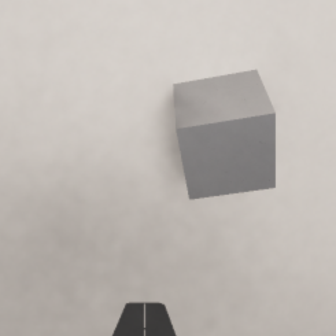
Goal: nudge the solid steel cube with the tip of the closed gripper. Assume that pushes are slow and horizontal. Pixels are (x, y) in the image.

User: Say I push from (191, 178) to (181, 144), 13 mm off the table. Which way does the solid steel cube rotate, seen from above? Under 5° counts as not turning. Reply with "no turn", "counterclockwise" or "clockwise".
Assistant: clockwise

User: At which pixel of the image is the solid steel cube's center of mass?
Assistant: (223, 134)
